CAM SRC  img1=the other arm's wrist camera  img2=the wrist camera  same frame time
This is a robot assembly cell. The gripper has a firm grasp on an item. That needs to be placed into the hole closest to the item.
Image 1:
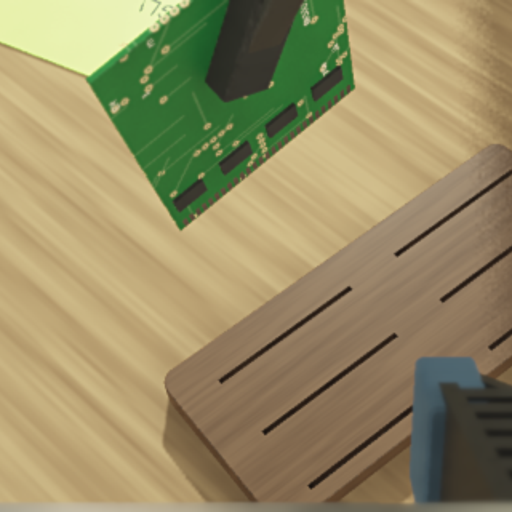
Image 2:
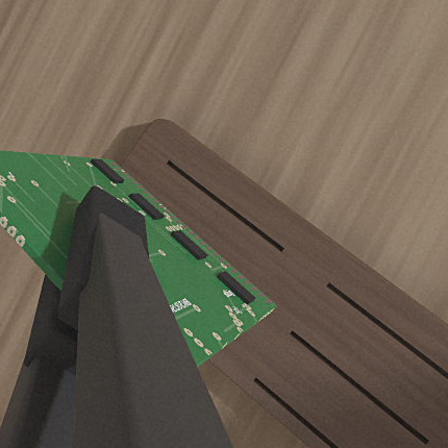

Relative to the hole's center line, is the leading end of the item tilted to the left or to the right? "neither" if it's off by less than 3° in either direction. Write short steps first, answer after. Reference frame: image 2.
Leading end at (185, 228)
50 mm back along its center line: (89, 244)
If it were straight, that would be at (141, 264)
The difference has a component of 53.9 px to the left
At about 5.22 px/mm, that's 53.9 / 5.22 = 10.3 mm
Its back end leans asin(10.3 / 50) = 12° that way, so its leading end points to the right
Answer: Right
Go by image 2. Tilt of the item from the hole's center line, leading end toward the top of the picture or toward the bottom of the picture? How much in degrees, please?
3° down
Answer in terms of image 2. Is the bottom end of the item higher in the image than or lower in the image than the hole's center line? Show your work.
Leading end at (185, 228), hole at (223, 204)
Gap along the axis ≈ 94.0 mm
Pushed straight in, it lands at (222, 198)
Its miss has a component of 6.3 px toward the top of the picture
Scale that way ≈ 2.5 px/mm
Offset = 6.3 / 2.5 = 2.5 mm
Answer: Higher
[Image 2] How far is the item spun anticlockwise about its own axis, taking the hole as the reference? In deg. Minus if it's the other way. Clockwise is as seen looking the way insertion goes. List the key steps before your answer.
Across its leading end, its midline runs from (112, 163) to (272, 305)
Matched to the hole, that would run from (112, 164) to (272, 305)
So it's rolled about 0°
Answer: 0
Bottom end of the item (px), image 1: (266, 157)
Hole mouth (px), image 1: (286, 333)
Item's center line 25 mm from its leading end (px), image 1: (249, 106)
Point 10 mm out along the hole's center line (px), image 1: (285, 319)
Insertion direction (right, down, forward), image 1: [0.06, 0.42, 0.91]
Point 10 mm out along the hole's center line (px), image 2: (220, 206)
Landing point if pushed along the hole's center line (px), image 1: (279, 332)
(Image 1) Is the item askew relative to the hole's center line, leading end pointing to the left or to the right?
Right
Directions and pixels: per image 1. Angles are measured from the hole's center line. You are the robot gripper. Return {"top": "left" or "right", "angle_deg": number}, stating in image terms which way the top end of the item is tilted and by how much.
{"top": "left", "angle_deg": 7}
